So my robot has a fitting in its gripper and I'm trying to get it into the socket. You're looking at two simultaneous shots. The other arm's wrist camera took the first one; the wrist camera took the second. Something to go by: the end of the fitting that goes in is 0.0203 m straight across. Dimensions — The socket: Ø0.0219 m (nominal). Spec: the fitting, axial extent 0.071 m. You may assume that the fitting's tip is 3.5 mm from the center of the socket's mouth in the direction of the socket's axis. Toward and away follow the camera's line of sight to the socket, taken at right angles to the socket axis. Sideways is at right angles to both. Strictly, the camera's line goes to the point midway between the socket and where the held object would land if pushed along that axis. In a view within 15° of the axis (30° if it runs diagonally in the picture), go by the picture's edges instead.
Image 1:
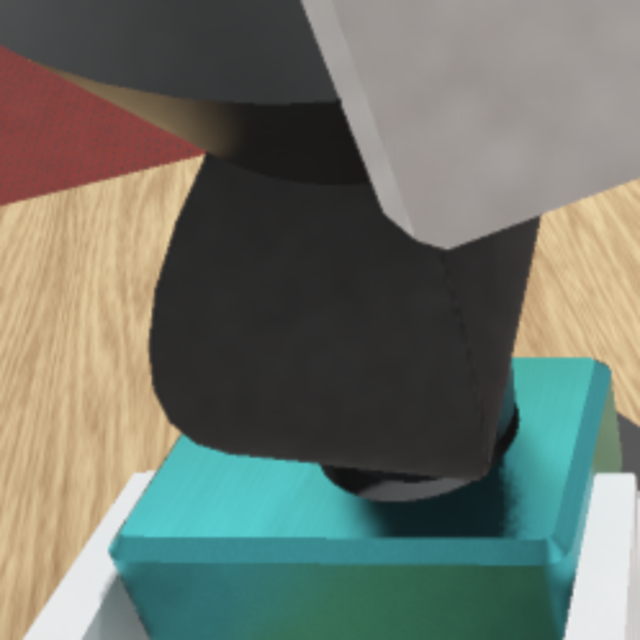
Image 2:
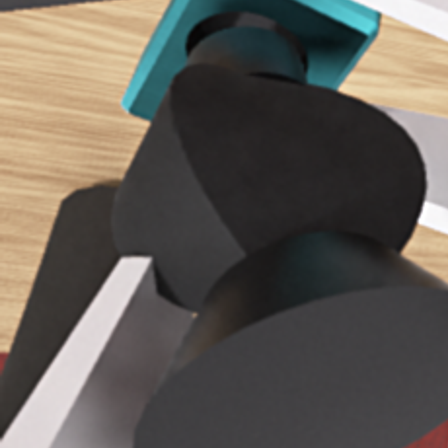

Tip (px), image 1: (420, 403)
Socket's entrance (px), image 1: (420, 431)
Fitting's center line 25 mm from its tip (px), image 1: (395, 264)
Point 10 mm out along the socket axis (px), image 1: (402, 359)
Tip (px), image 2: (242, 67)
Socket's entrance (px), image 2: (247, 57)
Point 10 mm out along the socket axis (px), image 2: (236, 94)
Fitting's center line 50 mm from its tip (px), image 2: (301, 281)
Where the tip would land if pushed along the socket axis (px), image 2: (246, 54)
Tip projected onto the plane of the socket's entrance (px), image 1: (426, 428)
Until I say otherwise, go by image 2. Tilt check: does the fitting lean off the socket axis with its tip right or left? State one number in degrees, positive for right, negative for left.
-20
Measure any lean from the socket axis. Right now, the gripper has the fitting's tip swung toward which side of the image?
Left
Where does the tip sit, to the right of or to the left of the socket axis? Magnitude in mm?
Left, 0.4 mm
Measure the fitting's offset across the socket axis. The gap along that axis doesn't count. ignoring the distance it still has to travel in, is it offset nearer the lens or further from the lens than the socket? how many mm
nearer the lens, 0.7 mm
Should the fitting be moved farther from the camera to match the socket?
Yes
